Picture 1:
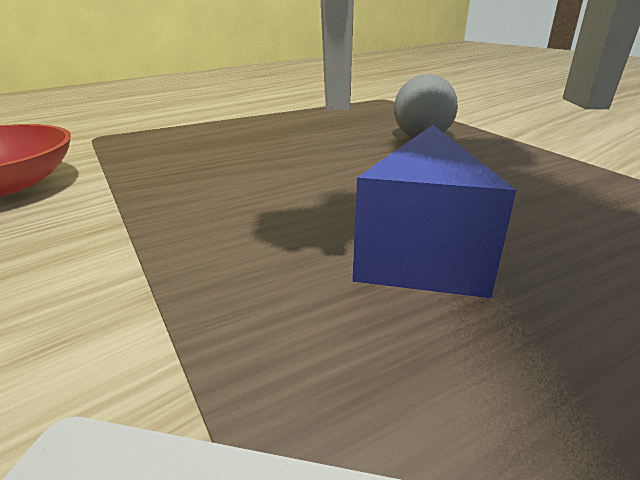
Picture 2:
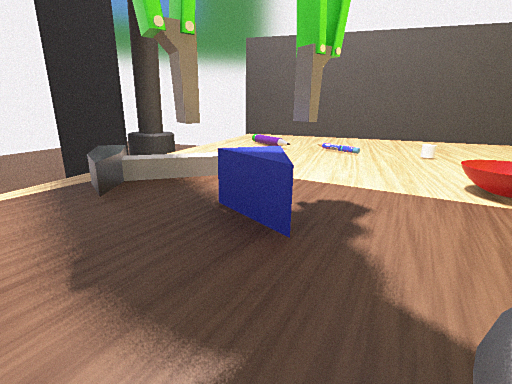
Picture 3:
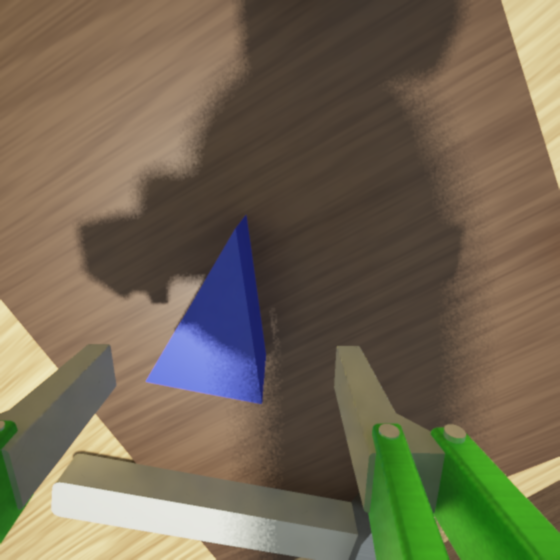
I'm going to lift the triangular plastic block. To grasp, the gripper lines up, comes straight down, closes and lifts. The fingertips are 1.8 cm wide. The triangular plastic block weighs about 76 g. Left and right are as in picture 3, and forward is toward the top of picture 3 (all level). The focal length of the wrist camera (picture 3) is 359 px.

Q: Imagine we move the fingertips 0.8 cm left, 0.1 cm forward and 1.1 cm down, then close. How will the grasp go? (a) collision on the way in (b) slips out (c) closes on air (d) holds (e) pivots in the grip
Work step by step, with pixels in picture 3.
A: Open fingertips: [105, 347] and [310, 349]
Their height above the table: 5.2 cm
Way in: clear.
Between the pads: nothing. They close 0.9 cm short of it.
Answer: c

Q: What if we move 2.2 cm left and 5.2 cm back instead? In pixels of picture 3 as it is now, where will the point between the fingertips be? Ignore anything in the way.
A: [176, 479]

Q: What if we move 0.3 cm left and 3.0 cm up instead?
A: [198, 421]
